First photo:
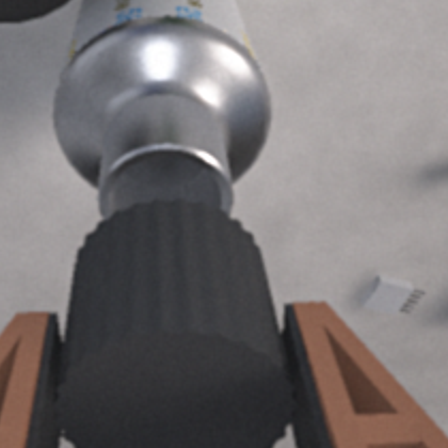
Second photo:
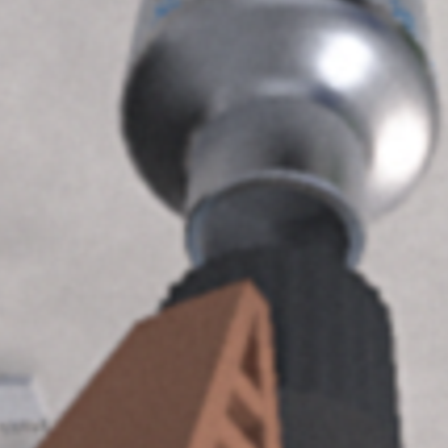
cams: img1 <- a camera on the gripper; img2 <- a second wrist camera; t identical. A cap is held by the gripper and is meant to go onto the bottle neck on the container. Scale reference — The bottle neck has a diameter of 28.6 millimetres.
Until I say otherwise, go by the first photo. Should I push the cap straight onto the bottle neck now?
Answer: Yes. It's lined up and straight, so slide it straight on.
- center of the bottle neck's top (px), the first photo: (165, 202)
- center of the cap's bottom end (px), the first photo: (168, 272)
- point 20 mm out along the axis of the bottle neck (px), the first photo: (168, 280)
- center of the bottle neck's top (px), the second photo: (275, 244)
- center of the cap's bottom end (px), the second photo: (274, 331)
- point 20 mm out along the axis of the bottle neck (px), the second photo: (272, 339)
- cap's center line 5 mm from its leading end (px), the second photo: (273, 358)
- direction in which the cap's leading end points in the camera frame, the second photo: [0.02, -0.67, 0.75]
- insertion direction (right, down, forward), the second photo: [0.02, -0.66, 0.75]
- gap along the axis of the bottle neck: 18.7 mm
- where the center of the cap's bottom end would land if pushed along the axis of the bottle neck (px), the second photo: (277, 244)
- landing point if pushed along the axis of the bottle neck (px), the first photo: (165, 201)
